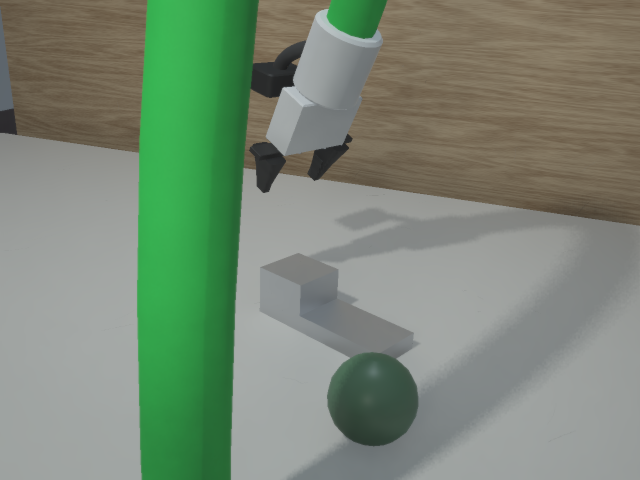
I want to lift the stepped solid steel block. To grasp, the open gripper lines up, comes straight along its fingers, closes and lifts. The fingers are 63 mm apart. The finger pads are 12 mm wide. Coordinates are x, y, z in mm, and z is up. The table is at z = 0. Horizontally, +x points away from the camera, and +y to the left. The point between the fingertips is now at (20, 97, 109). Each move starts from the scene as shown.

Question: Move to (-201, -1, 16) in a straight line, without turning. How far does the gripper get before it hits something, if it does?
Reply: About 222 mm

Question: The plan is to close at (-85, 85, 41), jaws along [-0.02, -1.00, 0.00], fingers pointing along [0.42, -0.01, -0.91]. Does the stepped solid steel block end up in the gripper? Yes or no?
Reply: No

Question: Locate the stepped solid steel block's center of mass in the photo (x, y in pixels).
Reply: (318, 305)

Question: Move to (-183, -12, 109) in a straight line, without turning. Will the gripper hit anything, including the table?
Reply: No.

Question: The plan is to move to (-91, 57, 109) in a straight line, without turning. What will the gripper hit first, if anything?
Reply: Nothing

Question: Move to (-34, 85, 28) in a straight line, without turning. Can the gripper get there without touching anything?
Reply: No.

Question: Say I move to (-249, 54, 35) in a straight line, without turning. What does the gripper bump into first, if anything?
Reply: The ball
